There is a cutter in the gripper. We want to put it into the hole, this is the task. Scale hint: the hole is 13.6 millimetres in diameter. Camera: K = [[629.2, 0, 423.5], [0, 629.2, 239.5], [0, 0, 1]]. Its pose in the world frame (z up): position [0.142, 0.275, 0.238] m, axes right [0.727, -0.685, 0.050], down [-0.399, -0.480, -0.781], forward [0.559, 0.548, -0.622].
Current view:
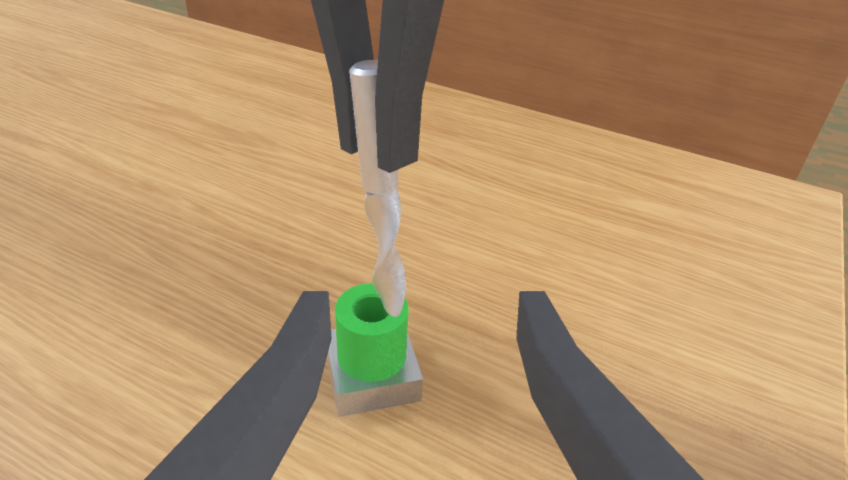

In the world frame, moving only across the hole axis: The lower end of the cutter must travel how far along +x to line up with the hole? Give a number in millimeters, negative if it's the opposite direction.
0.0
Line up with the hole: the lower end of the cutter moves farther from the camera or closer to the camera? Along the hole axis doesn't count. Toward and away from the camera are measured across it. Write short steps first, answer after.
Bottom at (391, 306), hole at (371, 308)
Gap along the axis ≈ 8.9 mm
Pushed straight in, it lands at (391, 324)
Its miss has a component of 16.3 px closer to the camera
Scale that way ≈ 1.95 px/mm
Offset = 16.3 / 1.95 = 8.4 mm
Final answer: Farther
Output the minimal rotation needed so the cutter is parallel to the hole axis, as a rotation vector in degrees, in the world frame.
[8, 0, 0]
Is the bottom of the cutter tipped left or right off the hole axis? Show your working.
Bottom at (391, 306)
50 mm back along its center line: (380, 181)
If it were straight, that would be at (394, 189)
The difference has a component of 14.2 px left
At about 3.24 px/mm, that's 14.2 / 3.24 = 4.4 mm
Its upper end leans asin(4.4 / 50) = 5° that way, so its bottom points right
Final answer: Right
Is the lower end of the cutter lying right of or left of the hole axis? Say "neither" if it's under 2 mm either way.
Right
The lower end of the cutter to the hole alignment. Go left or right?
Left
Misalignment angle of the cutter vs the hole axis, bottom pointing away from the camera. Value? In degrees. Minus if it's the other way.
-6
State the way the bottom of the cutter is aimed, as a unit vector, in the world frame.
[0.00, -0.14, -0.99]
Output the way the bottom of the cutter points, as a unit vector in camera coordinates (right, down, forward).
[0.04, 0.84, 0.54]
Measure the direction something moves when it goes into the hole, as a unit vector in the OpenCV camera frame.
[-0.05, 0.78, 0.62]
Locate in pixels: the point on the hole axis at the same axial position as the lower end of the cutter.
(371, 290)
